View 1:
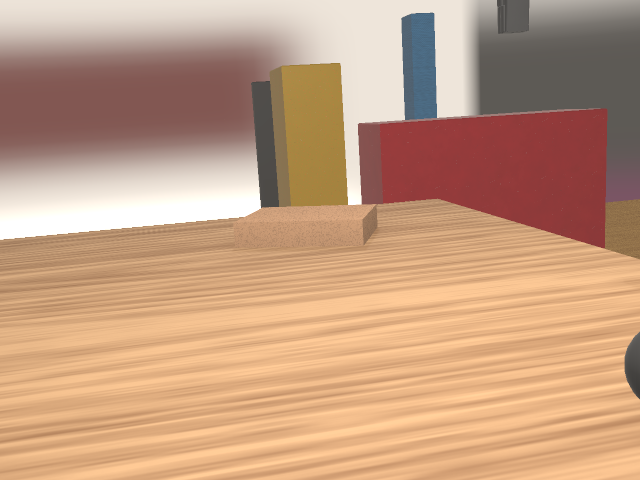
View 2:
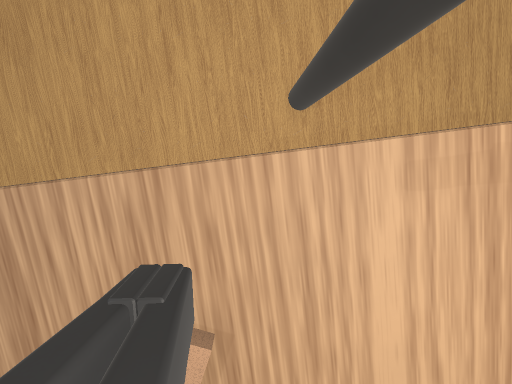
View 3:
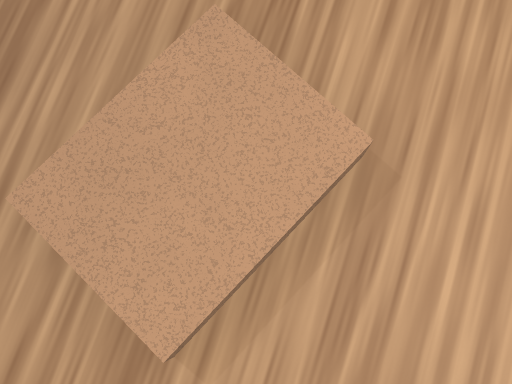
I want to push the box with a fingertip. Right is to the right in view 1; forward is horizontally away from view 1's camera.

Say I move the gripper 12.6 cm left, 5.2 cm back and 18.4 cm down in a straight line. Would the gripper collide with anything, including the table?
No
